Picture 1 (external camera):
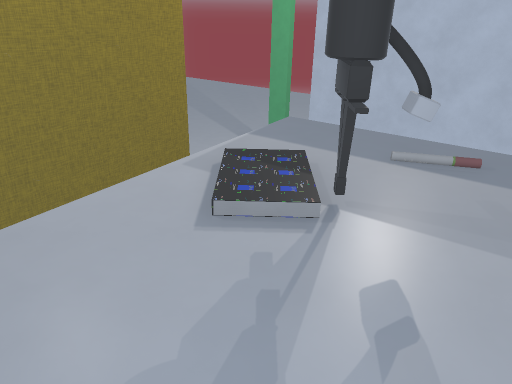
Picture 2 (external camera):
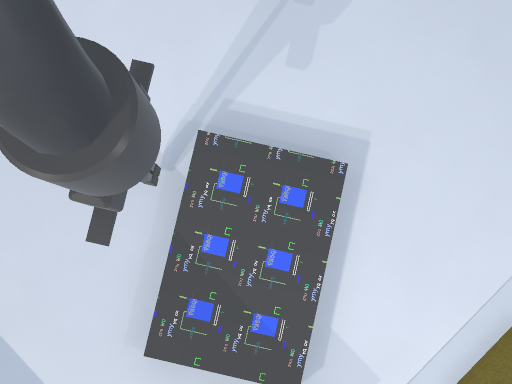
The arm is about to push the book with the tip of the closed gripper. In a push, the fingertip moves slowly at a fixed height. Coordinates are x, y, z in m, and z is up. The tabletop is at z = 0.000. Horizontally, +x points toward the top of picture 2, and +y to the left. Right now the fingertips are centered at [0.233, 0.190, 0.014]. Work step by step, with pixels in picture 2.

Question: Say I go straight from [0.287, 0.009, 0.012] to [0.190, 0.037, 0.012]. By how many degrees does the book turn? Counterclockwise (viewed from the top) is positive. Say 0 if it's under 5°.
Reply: Center of mass: [247, 258]
Path: [359, 115] to [330, 225]
Looking along the push, its line passes 0.061 m left of the center of mass.
Pushing on the left turns it clockwise.
Answer: -16
